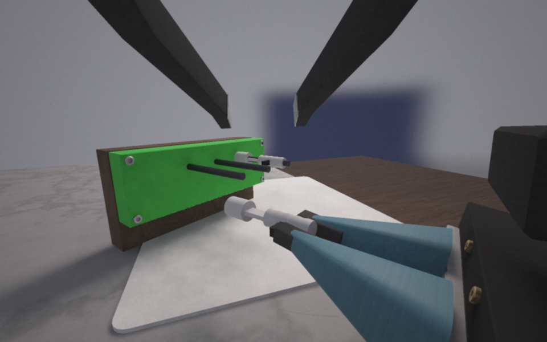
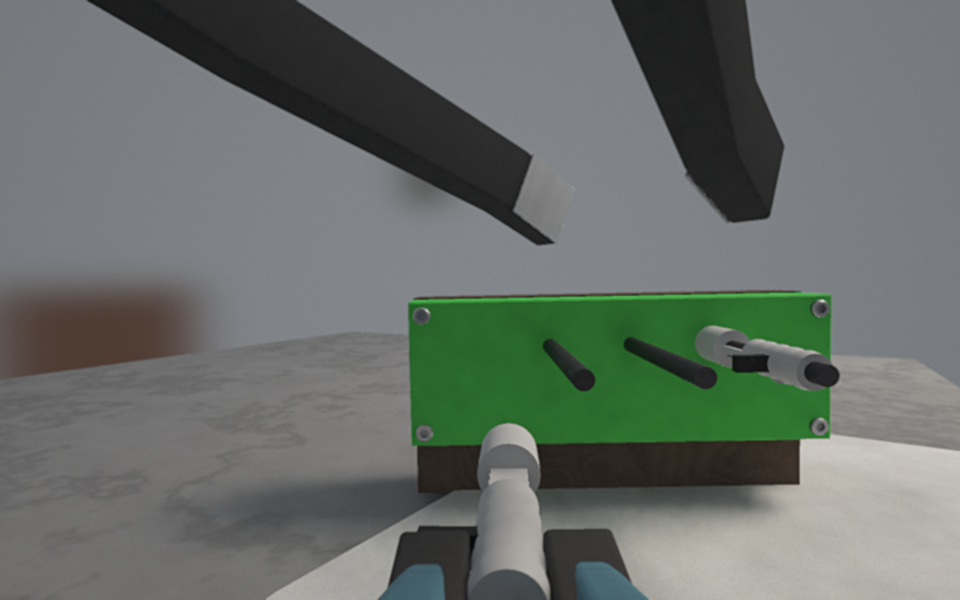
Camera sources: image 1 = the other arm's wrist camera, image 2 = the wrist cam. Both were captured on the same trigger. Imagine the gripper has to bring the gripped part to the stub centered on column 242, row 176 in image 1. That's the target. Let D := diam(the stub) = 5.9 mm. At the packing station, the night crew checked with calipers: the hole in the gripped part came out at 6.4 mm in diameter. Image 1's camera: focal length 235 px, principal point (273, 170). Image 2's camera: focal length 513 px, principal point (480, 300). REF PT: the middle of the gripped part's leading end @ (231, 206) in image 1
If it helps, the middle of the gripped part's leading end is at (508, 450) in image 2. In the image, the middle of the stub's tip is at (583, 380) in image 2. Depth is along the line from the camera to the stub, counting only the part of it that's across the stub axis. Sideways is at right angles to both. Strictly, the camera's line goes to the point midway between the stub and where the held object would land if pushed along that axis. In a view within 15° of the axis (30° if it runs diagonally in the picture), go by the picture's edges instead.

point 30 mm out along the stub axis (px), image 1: (275, 182)
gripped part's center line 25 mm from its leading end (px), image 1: (258, 214)
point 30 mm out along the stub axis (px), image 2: (613, 410)
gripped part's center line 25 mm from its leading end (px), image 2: (508, 490)
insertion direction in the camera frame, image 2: [0.01, -0.04, 1.00]
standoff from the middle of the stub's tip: 7.9 mm
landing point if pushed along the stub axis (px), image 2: (507, 440)
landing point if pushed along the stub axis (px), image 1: (223, 203)
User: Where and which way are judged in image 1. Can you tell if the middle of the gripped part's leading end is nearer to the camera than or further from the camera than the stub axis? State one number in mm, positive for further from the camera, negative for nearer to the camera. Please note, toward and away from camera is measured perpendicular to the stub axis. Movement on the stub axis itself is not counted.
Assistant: -12.3
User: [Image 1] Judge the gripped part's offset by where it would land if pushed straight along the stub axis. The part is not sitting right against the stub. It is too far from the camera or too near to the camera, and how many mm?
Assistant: Too near to the camera, by 12.3 mm.
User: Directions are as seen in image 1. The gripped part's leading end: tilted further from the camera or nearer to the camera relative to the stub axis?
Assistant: further
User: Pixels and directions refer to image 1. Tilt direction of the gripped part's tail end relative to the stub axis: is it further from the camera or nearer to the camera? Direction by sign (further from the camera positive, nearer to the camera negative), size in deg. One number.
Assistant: -3
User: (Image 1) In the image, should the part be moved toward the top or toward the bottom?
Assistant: Top
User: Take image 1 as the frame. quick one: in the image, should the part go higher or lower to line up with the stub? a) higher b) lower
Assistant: a
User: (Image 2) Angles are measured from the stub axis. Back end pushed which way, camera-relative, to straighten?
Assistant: Away from the camera.
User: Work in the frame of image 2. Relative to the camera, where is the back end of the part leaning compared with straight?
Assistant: Toward the camera
